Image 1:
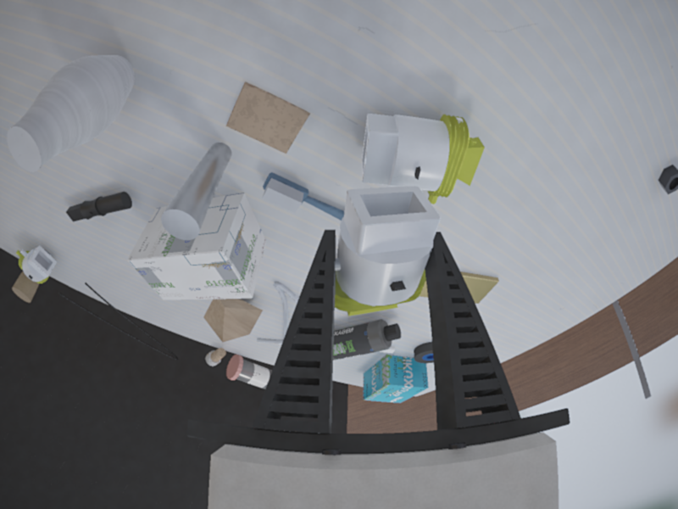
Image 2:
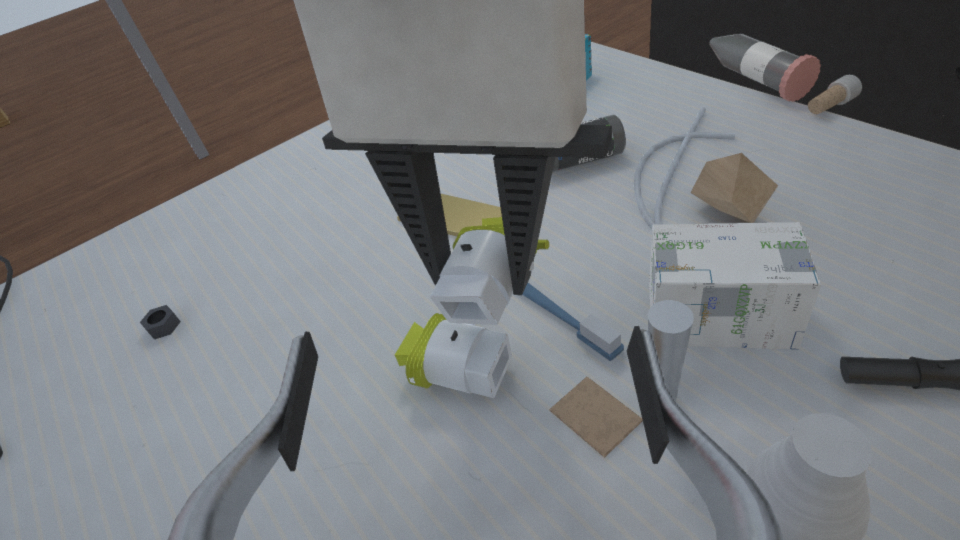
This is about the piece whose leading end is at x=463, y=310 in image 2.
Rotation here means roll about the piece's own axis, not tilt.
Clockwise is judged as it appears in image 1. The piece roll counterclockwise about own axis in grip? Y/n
Yes
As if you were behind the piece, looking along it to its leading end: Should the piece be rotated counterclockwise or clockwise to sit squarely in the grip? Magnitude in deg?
15° counterclockwise
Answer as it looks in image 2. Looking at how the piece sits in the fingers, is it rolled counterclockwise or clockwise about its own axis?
Counterclockwise
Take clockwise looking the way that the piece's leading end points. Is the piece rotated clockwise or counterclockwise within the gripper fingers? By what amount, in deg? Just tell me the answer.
15° clockwise
